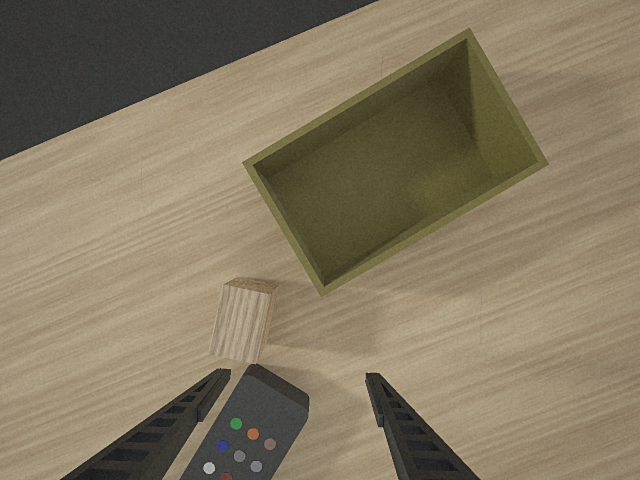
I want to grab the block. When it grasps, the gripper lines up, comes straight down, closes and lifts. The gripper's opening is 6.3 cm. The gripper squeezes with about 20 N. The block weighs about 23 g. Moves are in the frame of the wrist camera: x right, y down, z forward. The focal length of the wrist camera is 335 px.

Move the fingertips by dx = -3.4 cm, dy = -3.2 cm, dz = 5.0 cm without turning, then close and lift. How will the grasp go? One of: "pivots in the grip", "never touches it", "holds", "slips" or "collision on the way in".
holds

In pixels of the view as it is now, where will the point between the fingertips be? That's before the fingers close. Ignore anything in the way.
(248, 290)

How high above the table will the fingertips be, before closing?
1.4 cm
